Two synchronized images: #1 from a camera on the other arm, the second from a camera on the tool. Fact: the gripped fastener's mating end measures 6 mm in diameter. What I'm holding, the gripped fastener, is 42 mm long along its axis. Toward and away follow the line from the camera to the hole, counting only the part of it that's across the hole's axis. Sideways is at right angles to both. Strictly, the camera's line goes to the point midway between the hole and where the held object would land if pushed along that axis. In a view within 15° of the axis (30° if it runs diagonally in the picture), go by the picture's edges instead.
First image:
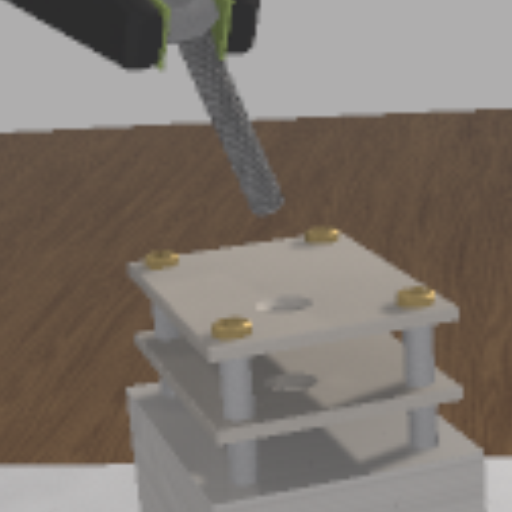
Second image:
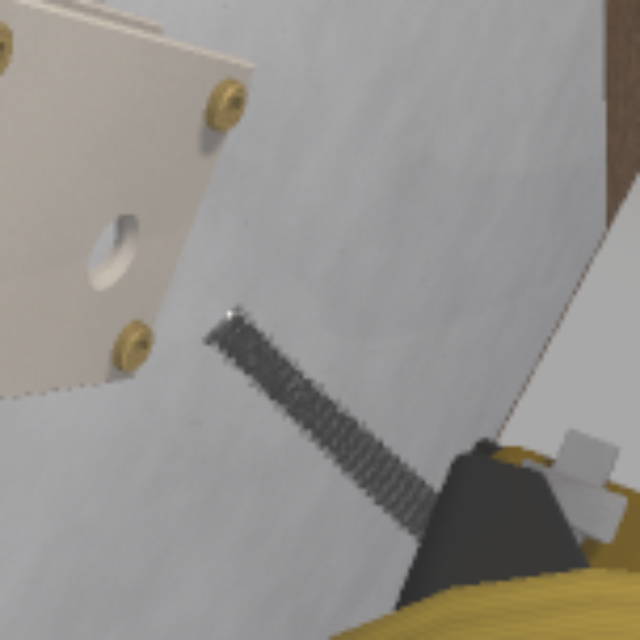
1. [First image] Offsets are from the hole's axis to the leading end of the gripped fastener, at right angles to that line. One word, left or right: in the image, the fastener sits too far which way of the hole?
left

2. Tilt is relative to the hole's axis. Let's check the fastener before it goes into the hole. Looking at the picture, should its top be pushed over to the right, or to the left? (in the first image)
Right

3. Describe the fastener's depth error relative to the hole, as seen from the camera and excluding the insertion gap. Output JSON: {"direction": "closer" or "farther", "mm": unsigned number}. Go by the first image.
{"direction": "farther", "mm": 2.6}

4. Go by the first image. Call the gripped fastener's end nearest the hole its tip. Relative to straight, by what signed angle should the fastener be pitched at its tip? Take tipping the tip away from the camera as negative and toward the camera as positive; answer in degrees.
+20°

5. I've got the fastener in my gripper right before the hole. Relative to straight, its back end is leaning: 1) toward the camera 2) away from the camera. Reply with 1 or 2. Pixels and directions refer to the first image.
1
